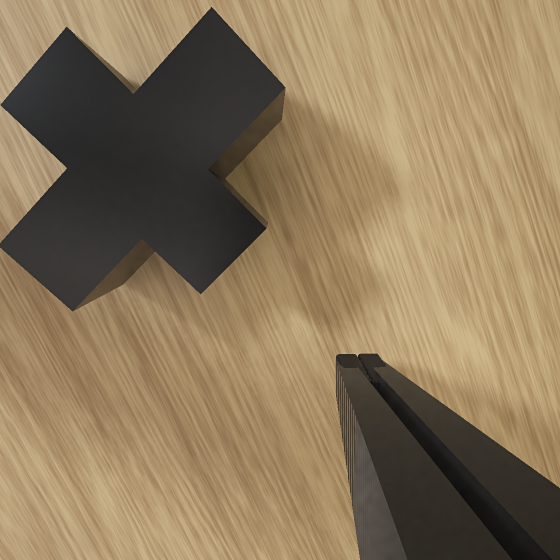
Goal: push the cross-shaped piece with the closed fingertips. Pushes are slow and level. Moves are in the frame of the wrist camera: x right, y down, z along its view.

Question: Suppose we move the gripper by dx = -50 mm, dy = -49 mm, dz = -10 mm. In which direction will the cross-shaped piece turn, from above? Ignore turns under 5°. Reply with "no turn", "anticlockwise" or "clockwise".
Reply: no turn

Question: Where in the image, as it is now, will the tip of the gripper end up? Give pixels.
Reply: [190, 209]

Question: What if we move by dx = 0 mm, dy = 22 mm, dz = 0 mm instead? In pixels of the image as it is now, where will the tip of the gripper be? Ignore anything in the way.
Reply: [356, 443]
